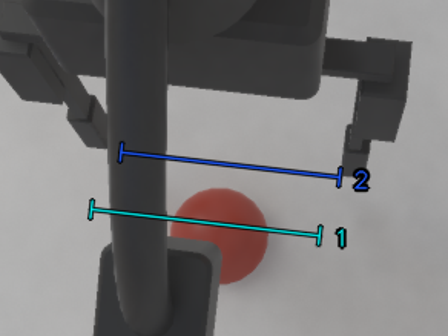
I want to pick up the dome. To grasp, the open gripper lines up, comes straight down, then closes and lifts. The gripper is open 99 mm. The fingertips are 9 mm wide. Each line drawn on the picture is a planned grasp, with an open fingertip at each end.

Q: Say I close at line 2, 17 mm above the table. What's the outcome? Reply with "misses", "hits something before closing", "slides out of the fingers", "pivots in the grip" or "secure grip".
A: misses
